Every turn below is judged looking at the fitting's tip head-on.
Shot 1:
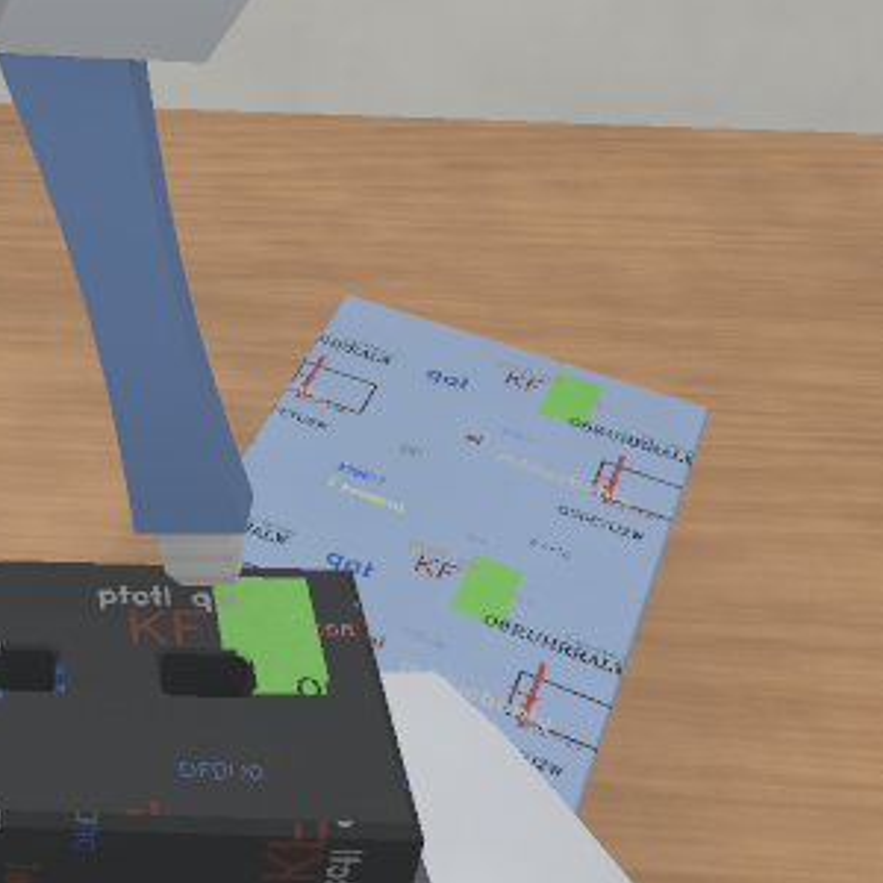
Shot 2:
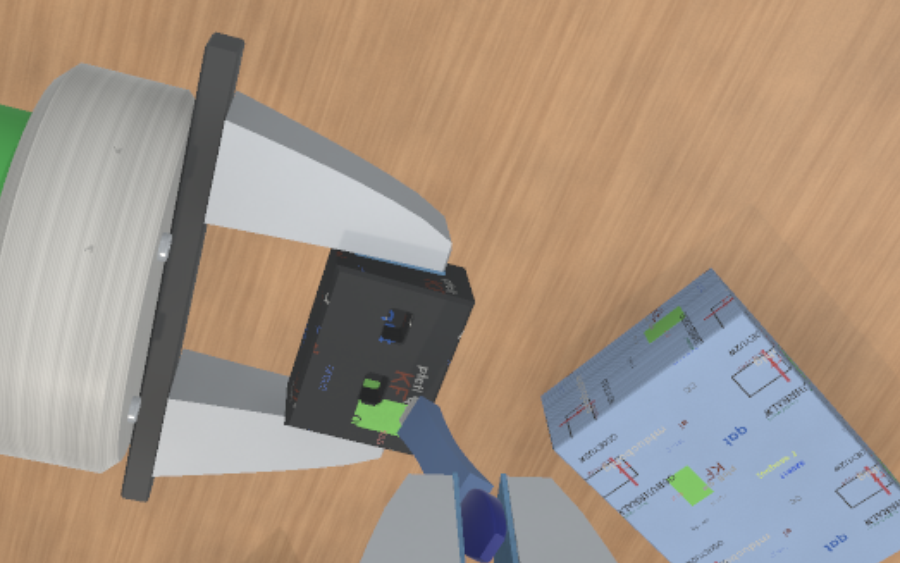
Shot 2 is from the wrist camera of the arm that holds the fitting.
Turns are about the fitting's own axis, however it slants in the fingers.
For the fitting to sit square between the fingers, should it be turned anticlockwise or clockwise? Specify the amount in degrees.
30° clockwise
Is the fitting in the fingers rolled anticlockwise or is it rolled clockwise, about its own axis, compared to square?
Anticlockwise
